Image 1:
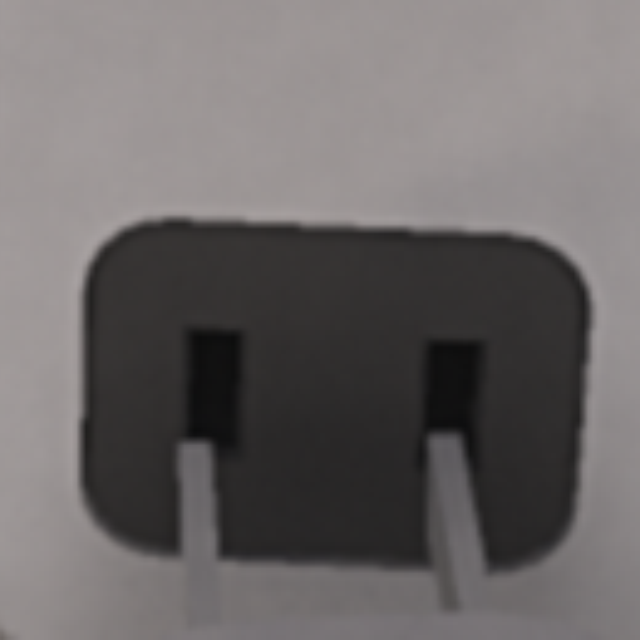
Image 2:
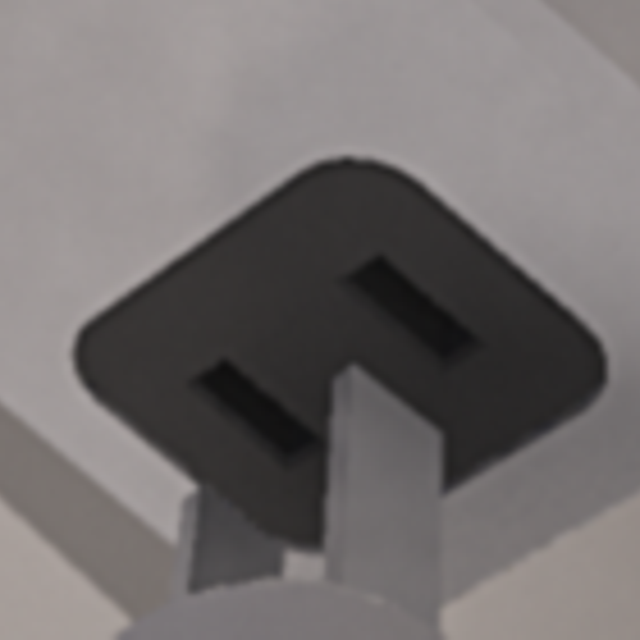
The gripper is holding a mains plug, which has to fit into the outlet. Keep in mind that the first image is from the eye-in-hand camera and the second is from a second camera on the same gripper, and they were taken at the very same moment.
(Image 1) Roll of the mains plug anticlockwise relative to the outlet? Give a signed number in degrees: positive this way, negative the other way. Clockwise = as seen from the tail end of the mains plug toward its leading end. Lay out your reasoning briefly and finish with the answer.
Across its leading end, its midline runs from (180, 489) to (457, 480)
Matched to the outlet, that would run from (180, 484) to (456, 485)
So it's rolled about 2° anticlockwise
Final answer: +2
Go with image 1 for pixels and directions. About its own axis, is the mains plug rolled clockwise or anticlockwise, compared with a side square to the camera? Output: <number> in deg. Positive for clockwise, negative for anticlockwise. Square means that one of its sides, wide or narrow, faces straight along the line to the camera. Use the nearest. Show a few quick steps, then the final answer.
Across its leading end, its midline runs from (180, 489) to (457, 480)
Square to the camera, that would run from (181, 500) to (456, 469)
So it's rolled about 5° clockwise
Final answer: +5
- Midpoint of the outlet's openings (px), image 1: (332, 399)
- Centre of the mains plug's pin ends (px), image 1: (319, 484)
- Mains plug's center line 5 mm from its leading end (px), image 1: (328, 561)
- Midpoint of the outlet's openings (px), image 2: (332, 364)
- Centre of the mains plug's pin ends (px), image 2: (310, 461)
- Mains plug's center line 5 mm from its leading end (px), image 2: (305, 538)
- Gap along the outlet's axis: 6.2 mm
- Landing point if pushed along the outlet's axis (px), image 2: (320, 371)
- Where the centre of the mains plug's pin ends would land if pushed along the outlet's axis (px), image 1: (315, 397)
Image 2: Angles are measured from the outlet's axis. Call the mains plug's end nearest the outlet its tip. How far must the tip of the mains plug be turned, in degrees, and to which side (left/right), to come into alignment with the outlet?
2 degrees, right
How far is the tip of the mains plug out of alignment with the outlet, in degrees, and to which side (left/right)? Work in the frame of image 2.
2 degrees, left
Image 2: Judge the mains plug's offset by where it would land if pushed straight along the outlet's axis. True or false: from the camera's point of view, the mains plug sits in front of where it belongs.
False
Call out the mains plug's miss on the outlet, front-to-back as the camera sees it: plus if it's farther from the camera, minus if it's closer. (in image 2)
+0.7 mm
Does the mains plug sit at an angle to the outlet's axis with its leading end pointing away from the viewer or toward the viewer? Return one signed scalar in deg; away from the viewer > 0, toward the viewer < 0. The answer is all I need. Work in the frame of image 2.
+3
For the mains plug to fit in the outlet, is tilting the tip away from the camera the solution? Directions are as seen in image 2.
No
